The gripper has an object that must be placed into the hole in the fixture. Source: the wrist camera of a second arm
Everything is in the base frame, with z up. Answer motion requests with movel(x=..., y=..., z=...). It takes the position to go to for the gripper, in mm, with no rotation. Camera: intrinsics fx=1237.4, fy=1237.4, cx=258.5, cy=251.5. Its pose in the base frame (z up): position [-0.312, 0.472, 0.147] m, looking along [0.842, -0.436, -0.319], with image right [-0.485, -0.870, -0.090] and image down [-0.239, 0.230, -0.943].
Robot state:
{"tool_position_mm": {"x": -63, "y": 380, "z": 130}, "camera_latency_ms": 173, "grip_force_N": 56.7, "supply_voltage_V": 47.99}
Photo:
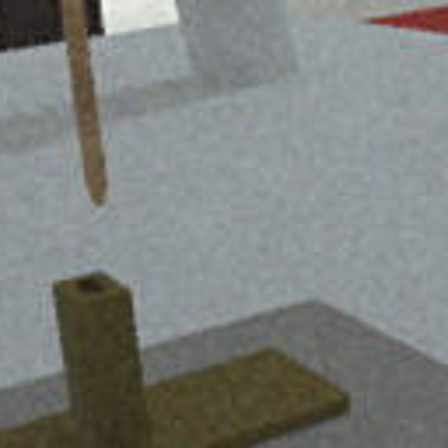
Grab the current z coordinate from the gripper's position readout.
130
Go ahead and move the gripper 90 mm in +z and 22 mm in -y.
movel(x=-63, y=358, z=220)
